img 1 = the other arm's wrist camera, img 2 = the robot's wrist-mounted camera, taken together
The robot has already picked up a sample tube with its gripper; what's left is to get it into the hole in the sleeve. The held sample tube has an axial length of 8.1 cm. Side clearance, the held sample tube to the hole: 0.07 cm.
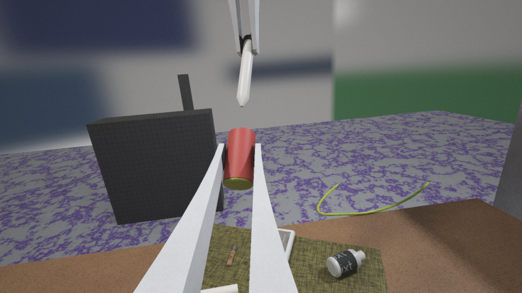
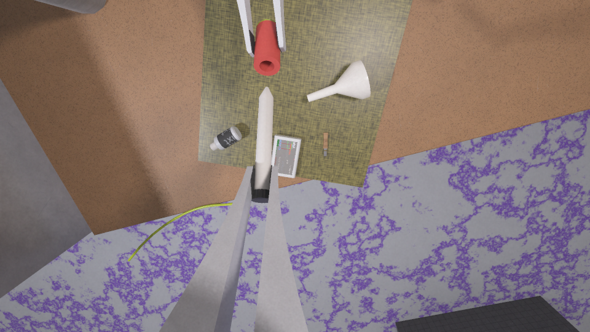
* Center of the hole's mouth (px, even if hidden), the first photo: (242, 135)
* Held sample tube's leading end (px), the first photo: (241, 106)
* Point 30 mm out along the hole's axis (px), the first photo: (244, 103)
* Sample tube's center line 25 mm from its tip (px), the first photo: (244, 83)
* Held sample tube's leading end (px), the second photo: (266, 87)
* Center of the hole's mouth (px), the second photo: (266, 66)
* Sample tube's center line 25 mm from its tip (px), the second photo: (265, 118)
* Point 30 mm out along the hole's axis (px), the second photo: (265, 98)
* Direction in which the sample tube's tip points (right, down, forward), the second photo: [0.00, -0.93, 0.38]
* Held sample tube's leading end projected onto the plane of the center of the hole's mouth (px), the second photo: (267, 62)
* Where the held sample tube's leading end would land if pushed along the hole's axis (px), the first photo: (239, 132)

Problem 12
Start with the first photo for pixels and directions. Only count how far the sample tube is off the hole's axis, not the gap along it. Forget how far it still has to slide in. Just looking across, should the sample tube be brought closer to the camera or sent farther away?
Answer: farther away

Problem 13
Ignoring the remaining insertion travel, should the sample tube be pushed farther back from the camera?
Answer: Yes.
